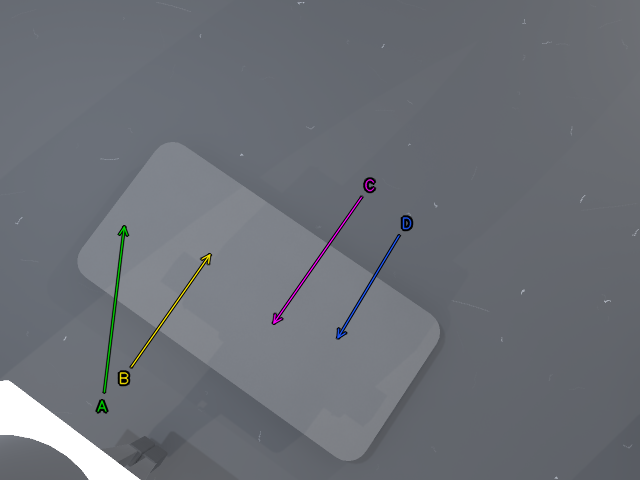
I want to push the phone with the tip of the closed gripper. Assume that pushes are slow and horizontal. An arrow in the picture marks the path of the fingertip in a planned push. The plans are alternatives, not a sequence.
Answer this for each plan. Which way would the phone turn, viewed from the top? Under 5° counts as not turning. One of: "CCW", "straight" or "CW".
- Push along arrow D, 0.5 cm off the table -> CW
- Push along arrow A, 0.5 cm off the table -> CW
